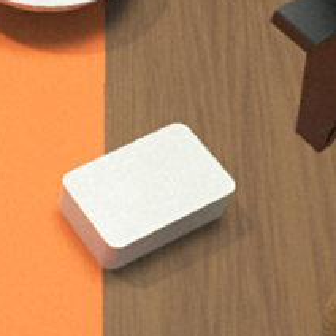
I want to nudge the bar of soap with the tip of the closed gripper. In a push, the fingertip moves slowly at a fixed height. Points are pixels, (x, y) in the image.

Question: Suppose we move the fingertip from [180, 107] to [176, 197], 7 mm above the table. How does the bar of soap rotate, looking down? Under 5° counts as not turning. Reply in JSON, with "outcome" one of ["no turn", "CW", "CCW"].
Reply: {"outcome": "CW"}
